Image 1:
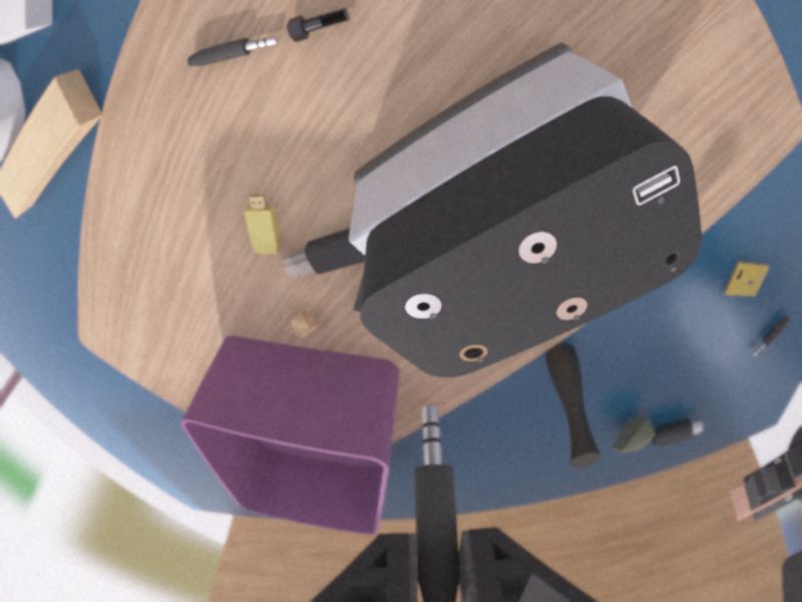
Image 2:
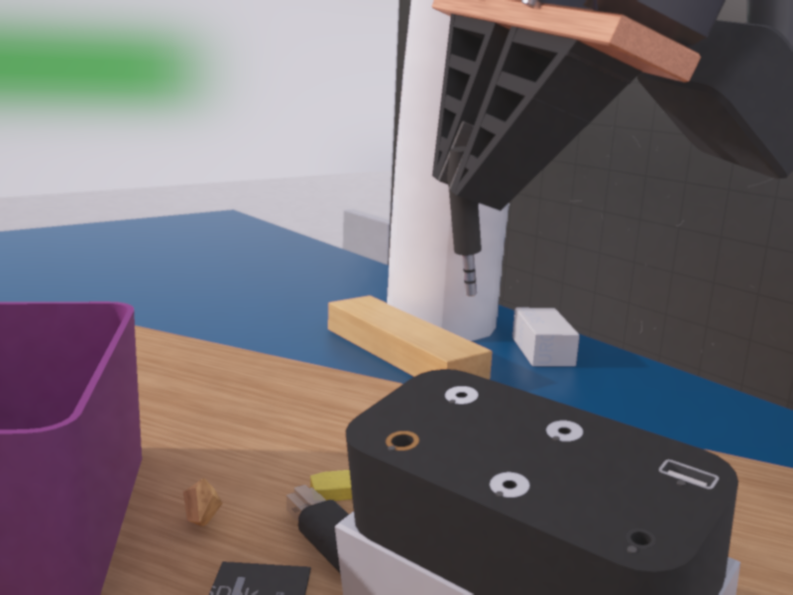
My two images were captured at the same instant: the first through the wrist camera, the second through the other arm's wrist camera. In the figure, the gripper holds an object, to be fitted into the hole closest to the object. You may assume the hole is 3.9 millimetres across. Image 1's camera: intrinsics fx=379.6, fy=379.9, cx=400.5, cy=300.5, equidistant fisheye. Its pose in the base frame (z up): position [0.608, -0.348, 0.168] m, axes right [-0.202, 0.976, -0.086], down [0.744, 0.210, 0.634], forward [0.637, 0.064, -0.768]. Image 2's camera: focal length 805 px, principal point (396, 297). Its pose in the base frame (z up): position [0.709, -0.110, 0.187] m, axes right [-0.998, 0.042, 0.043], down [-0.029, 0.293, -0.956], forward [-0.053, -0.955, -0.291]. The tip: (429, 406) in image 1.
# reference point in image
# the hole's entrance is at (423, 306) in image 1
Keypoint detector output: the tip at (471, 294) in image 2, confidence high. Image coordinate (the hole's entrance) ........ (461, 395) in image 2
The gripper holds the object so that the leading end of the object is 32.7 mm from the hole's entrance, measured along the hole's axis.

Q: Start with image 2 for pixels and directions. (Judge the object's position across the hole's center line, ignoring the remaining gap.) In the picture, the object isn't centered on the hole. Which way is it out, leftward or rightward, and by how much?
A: Rightward, 3.8 mm
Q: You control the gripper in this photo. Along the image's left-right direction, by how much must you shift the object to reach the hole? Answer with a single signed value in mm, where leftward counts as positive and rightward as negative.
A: +3.8 mm
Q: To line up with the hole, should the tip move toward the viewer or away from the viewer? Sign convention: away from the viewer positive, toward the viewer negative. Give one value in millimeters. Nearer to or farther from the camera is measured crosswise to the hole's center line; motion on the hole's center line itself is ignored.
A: -1.7
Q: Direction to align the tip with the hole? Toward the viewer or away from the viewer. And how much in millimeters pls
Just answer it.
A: Toward, 1.7 mm
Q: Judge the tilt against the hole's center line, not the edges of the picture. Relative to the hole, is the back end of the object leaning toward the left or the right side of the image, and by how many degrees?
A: Toward the left side, 3 degrees
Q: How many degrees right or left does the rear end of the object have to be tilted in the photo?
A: 3° right.
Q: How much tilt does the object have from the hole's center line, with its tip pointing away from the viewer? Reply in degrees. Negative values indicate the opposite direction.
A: 1
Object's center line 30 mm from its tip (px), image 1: (437, 547)
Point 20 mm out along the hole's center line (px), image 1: (427, 367)
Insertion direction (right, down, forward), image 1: [-0.01, -0.73, 0.68]
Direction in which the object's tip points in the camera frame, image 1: [-0.02, -0.77, 0.64]
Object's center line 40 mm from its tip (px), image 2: (460, 160)
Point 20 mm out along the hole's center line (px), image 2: (459, 336)
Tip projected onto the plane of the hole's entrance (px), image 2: (473, 391)
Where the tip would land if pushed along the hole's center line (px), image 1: (422, 296)
